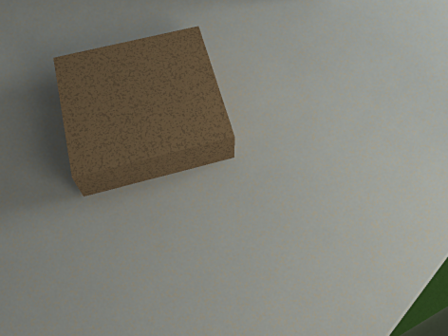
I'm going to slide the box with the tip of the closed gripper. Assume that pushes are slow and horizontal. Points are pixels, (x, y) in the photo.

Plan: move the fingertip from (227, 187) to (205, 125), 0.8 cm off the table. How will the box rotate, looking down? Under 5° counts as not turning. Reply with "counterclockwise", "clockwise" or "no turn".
counterclockwise
